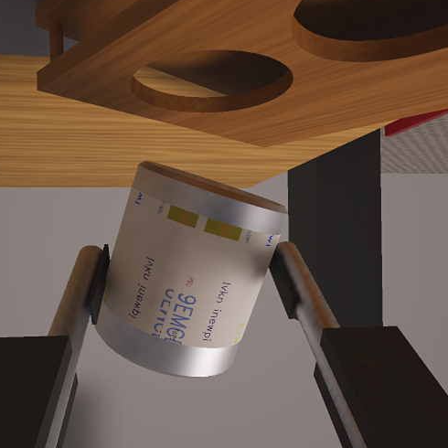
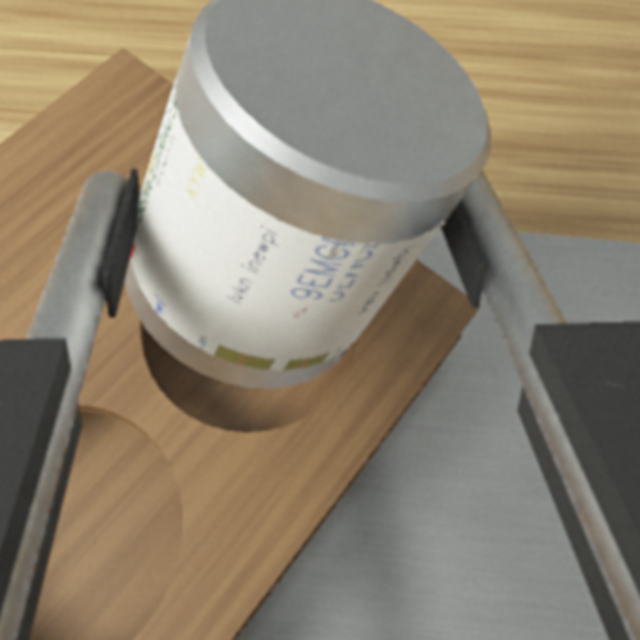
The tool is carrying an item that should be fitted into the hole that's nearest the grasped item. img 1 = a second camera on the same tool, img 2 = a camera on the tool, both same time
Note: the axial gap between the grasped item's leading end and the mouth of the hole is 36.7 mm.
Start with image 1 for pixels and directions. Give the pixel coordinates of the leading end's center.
(215, 183)

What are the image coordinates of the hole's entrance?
(210, 87)

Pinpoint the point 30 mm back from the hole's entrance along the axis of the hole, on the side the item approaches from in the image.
(212, 166)

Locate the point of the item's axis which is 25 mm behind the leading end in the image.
(194, 246)

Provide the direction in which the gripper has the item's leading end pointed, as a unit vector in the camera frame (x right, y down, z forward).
[0.31, -0.93, -0.19]

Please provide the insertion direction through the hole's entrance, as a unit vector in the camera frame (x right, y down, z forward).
[-0.02, -1.00, -0.01]

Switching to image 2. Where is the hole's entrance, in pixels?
(250, 320)

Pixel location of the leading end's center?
(244, 279)

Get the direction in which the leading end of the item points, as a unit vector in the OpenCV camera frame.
[-0.33, 0.66, 0.67]

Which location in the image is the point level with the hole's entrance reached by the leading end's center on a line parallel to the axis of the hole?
(248, 334)

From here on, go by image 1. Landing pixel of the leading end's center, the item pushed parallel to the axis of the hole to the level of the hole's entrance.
(213, 83)

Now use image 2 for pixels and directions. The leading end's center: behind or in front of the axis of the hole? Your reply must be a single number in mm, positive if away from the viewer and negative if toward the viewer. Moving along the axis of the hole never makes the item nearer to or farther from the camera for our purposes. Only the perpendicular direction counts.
-4

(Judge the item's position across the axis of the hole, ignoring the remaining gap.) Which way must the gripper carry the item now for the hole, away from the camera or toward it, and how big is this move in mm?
Away from the camera, 4 mm.

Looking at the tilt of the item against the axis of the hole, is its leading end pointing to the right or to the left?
left

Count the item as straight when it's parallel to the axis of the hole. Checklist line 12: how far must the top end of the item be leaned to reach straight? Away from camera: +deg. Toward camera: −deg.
-11°

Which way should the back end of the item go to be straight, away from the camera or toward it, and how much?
Toward the camera, 11 degrees.

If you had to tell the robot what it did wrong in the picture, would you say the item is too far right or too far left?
I'd say it's too far left.

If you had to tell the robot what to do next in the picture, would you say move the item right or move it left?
I'd say move it right.
